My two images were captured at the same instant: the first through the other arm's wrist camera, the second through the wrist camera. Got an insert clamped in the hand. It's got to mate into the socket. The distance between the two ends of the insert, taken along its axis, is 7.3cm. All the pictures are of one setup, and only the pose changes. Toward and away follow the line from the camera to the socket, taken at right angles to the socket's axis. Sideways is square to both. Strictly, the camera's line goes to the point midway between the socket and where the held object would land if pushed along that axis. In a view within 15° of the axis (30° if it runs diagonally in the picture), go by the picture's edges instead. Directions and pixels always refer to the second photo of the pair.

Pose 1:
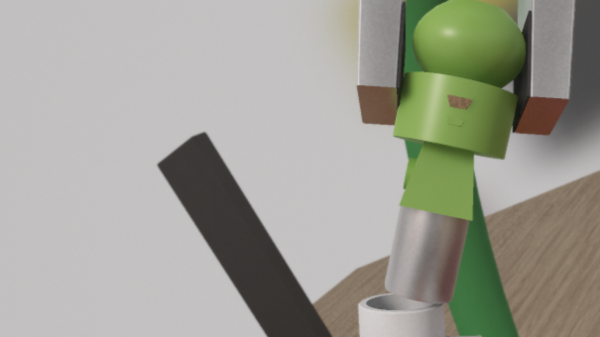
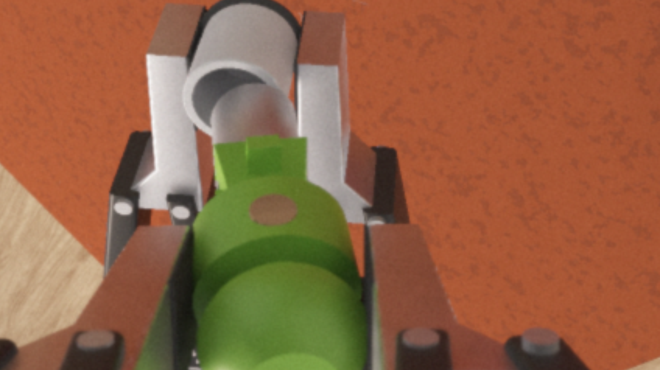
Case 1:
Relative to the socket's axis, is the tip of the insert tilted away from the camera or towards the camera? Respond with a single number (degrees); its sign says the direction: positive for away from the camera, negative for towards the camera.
5
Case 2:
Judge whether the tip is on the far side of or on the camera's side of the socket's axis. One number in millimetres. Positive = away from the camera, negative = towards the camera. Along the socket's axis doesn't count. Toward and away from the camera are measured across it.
0
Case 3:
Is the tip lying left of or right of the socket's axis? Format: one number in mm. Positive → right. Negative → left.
5
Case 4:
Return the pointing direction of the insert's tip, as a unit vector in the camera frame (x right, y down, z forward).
[-0.14, -0.56, 0.82]
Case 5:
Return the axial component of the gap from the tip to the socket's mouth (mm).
2 mm

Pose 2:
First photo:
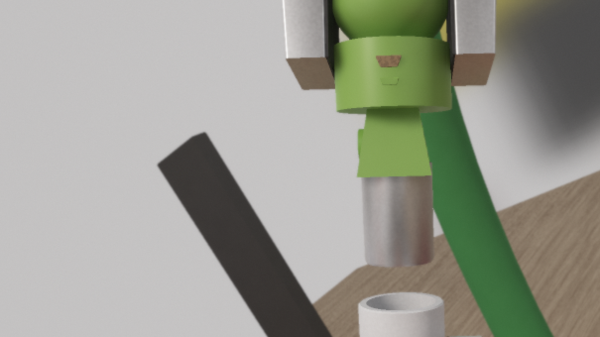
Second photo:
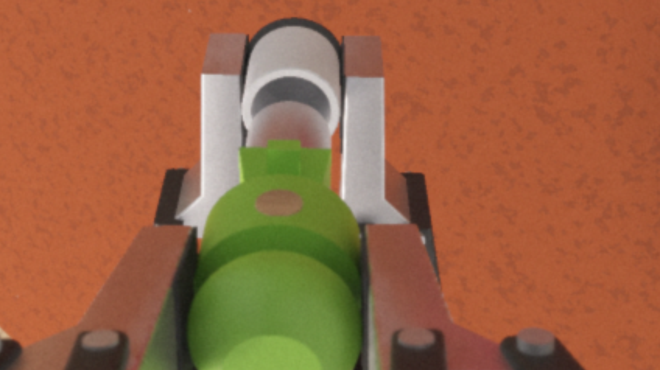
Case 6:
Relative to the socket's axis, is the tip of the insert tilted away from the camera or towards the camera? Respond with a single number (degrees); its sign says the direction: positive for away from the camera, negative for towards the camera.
0
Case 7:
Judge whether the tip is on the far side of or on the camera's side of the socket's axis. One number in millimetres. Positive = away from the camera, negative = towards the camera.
0
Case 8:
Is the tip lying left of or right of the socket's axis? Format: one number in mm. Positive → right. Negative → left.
0
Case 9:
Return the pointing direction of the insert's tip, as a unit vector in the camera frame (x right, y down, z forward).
[0.01, -0.46, 0.89]
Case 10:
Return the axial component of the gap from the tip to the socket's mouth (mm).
11 mm

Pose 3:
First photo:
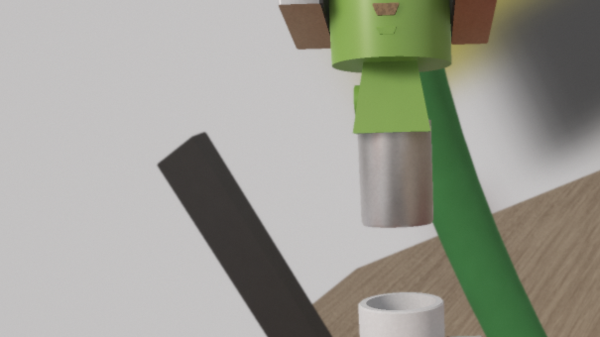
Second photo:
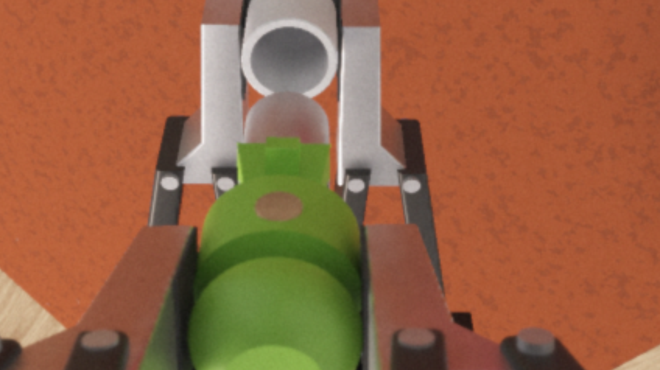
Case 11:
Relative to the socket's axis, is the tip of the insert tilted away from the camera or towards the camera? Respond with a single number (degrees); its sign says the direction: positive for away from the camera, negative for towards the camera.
0
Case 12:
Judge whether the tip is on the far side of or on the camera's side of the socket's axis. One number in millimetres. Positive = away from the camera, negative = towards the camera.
4
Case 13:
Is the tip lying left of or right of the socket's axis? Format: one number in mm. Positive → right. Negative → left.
0
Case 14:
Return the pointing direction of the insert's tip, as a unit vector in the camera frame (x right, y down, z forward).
[0.00, -0.52, 0.86]
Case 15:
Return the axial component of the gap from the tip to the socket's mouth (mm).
21 mm

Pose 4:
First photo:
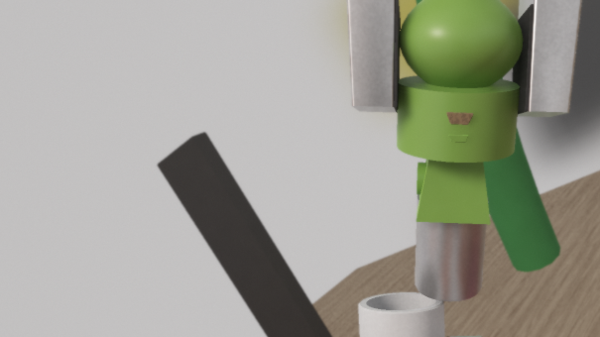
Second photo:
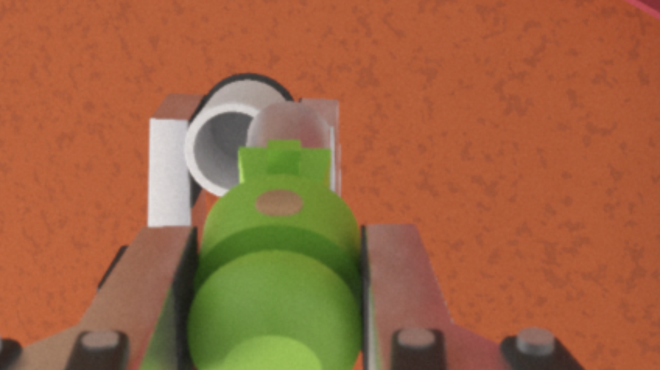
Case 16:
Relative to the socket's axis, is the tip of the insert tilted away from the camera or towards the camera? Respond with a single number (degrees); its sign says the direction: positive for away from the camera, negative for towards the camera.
-12
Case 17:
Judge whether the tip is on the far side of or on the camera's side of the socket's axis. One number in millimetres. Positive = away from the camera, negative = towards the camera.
-9
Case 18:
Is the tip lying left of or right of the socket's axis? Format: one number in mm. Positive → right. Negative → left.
10
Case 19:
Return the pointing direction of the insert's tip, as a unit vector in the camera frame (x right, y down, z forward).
[0.01, -0.46, 0.89]
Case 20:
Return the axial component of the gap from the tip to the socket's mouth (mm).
3 mm

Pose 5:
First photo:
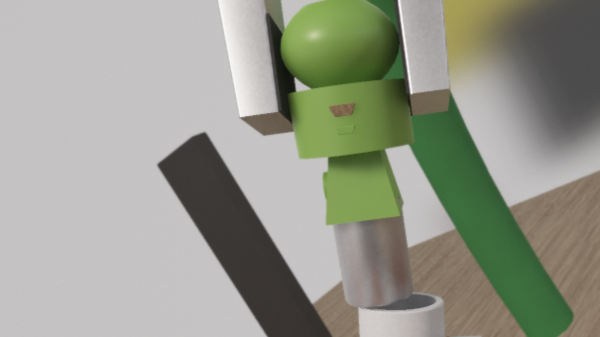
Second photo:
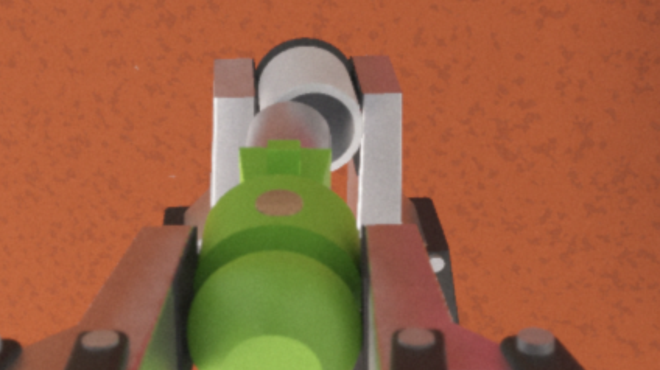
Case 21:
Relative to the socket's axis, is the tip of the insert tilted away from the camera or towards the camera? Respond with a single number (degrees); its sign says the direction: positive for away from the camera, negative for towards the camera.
-3
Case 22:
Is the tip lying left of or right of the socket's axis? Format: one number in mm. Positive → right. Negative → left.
-5
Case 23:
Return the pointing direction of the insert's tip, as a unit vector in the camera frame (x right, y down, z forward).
[0.01, -0.46, 0.89]
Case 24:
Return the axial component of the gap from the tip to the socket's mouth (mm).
2 mm

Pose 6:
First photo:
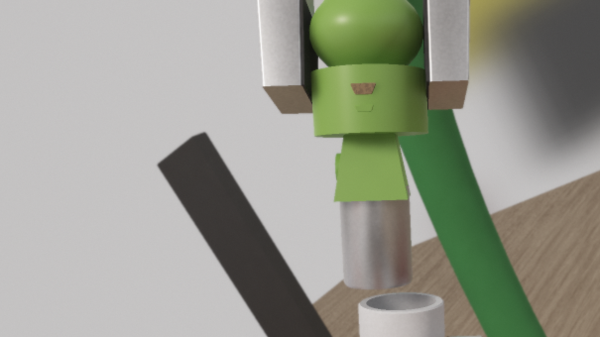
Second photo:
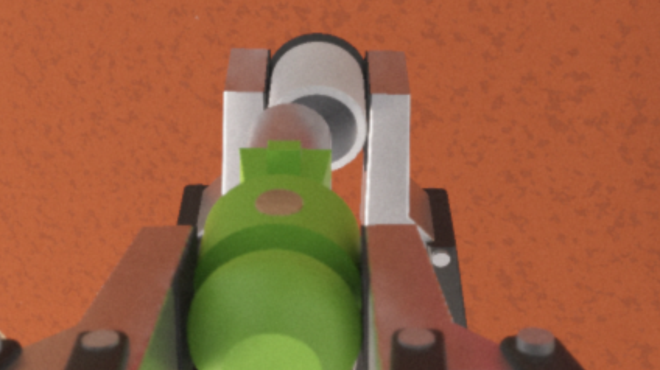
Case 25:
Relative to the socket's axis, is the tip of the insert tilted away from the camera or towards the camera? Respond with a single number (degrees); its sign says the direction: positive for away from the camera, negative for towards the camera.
1
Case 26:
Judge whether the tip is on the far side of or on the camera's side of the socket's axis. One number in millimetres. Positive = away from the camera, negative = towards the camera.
-1
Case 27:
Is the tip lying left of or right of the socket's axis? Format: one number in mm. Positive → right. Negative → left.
-6
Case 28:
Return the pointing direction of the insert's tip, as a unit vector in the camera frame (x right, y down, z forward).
[0.01, -0.46, 0.89]
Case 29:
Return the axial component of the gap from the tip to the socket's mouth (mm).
5 mm
